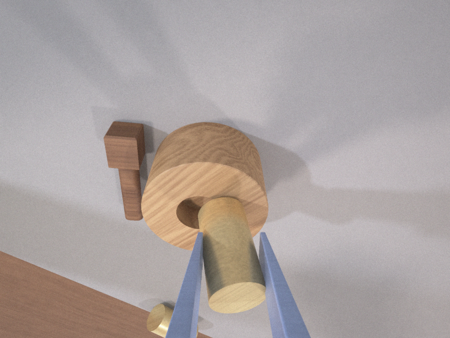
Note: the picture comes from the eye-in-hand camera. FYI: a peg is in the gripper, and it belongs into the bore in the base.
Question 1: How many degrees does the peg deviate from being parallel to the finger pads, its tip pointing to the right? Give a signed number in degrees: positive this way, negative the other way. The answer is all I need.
-9
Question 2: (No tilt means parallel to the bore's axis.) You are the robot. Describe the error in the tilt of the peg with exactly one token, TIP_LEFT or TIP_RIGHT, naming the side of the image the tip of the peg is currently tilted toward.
TIP_LEFT
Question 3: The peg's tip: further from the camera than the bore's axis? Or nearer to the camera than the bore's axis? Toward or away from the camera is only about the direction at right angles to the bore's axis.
nearer
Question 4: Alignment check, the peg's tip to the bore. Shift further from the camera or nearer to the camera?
further
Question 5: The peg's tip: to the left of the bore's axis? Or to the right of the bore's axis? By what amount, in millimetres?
13 mm right
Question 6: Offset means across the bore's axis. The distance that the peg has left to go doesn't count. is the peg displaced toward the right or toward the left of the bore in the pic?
toward the right
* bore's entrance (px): x=199, y=213
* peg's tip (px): x=221, y=214
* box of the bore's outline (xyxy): [176, 196, 223, 229]
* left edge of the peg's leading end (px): x=198, y=215
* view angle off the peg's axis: 49°
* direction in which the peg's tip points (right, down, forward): [-0.17, -0.63, 0.76]
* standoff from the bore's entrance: 2 mm
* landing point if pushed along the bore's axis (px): x=221, y=211
